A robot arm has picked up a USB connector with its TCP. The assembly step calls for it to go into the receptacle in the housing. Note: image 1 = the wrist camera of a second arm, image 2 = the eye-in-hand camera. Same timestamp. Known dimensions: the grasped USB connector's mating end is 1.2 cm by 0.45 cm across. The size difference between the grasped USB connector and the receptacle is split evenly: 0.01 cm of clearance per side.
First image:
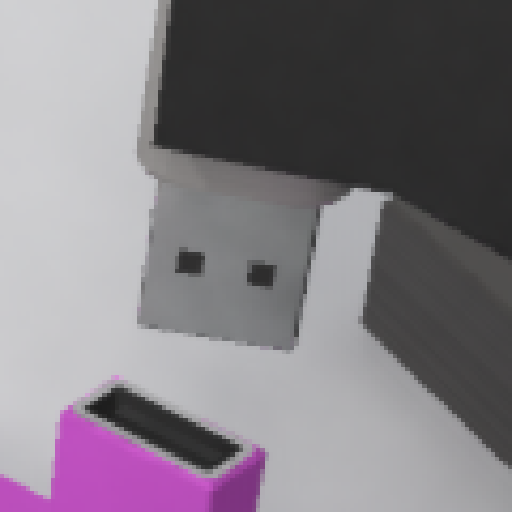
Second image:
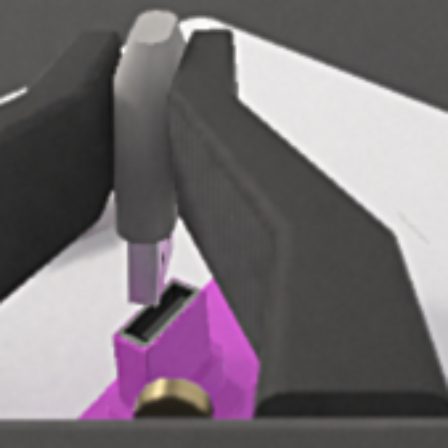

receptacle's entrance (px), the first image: (163, 428)
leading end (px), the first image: (217, 327)
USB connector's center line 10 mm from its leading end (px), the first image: (238, 200)
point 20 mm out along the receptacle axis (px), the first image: (195, 193)
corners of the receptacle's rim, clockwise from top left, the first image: (81, 409), (118, 385), (245, 448), (208, 473)
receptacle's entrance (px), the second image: (160, 311)
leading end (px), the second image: (151, 276)
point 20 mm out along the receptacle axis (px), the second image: (148, 204)
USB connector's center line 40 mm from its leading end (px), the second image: (153, 40)
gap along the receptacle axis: 9.4 mm
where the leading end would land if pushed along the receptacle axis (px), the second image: (156, 325)
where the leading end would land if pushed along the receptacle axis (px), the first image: (201, 434)
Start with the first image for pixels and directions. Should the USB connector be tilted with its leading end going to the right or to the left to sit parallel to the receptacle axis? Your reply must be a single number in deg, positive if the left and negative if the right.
-1.3
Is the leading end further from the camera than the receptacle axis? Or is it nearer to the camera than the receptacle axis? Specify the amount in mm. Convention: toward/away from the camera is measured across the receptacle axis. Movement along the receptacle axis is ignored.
nearer, 0.1 mm
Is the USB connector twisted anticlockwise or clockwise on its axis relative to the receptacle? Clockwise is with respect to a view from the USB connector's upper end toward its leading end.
anticlockwise
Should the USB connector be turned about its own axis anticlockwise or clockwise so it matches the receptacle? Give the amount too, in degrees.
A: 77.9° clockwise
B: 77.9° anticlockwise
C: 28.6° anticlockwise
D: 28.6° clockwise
D
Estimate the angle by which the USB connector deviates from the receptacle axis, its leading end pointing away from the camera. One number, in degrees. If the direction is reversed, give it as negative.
-5.9
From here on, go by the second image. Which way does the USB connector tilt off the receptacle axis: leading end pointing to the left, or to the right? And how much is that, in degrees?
left, 5.5°
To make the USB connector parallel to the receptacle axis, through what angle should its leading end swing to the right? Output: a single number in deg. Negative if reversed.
5.5
